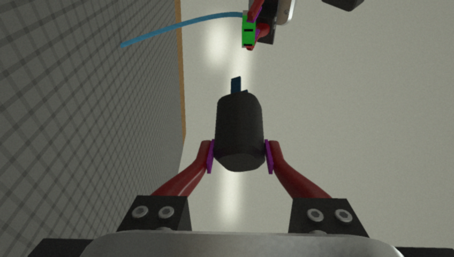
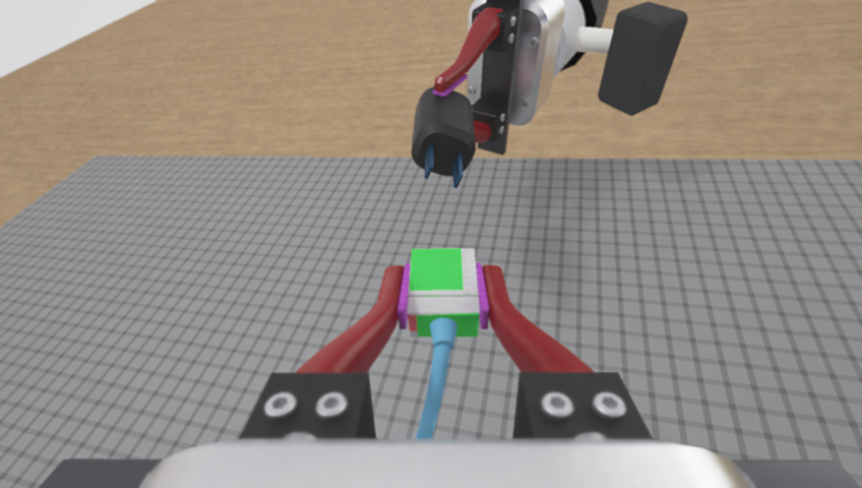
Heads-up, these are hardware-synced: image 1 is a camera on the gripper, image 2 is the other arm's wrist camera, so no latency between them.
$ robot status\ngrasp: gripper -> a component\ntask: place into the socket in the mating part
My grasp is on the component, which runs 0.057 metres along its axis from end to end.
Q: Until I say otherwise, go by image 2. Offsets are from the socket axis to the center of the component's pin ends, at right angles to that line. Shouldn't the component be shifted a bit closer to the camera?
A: Yes
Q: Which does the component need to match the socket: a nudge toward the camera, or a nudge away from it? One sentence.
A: It needs a nudge toward the camera.
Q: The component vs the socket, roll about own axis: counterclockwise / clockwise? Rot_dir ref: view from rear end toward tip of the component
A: counterclockwise
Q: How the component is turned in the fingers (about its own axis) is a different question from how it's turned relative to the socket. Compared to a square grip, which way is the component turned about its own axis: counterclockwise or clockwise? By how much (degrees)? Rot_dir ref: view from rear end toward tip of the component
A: 22 degrees counterclockwise
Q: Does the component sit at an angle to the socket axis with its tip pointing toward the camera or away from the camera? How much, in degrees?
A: 2 degrees away
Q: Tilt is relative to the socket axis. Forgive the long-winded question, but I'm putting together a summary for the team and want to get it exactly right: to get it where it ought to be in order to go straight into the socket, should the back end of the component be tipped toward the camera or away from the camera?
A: Away
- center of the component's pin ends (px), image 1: [239, 84]
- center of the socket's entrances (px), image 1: [248, 37]
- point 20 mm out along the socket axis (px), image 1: [247, 54]
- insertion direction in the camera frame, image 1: [0.07, -0.83, 0.55]
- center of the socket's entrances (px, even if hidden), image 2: [443, 261]
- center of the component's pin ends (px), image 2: [443, 177]
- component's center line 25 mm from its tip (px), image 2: [443, 144]
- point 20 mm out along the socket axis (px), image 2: [442, 219]
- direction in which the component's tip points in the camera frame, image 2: [-0.01, 0.71, -0.70]
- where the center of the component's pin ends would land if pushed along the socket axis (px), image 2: [444, 271]
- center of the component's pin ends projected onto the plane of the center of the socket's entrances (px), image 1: [242, 37]
